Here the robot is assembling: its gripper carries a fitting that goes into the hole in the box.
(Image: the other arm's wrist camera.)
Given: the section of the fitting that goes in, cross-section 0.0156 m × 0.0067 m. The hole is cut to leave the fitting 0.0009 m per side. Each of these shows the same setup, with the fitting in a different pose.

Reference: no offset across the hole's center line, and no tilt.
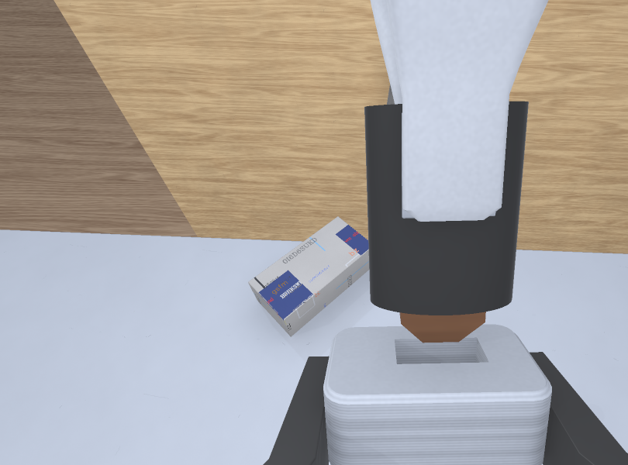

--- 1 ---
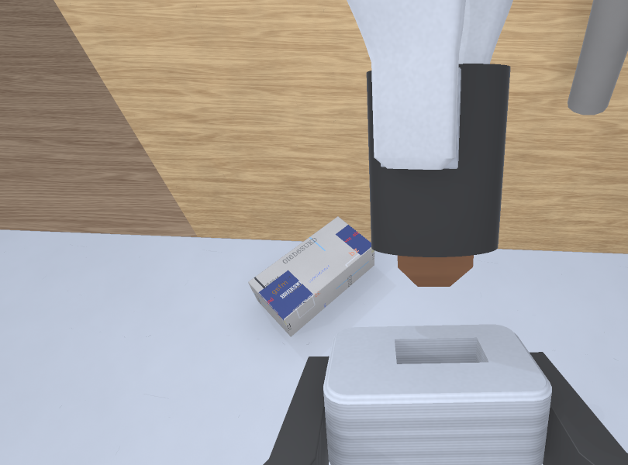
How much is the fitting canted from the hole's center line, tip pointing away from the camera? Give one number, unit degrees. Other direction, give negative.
0
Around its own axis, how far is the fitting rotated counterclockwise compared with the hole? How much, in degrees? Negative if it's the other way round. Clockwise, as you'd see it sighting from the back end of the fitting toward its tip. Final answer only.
-3
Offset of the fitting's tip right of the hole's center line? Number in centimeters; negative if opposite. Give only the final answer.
-0.16
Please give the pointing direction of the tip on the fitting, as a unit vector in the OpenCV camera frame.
[0.03, 0.96, 0.27]
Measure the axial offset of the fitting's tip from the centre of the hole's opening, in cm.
0.95 cm

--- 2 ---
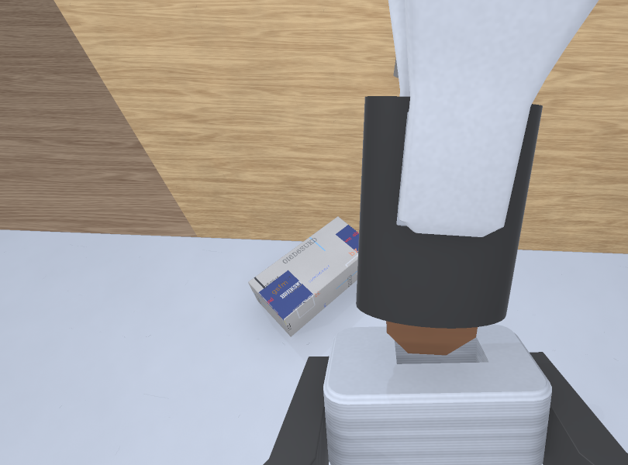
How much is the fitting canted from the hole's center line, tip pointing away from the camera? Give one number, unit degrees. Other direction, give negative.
0
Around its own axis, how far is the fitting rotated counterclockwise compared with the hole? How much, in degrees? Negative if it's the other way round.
0
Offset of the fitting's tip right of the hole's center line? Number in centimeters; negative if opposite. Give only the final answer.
-0.25
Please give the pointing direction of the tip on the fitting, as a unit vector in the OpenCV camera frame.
[-0.05, 0.96, 0.29]
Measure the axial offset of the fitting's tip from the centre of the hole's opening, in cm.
0.30 cm

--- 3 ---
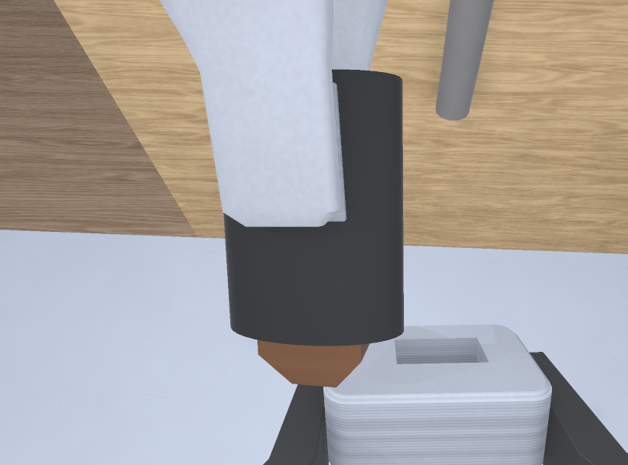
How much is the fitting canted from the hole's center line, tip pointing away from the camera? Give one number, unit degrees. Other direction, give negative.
-9
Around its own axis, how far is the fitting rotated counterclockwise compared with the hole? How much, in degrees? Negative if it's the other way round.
-10
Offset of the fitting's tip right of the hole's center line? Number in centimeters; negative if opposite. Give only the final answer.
-2.14
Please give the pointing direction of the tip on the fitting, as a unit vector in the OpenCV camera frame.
[0.02, 0.99, 0.12]
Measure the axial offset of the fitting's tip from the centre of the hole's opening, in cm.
0.58 cm
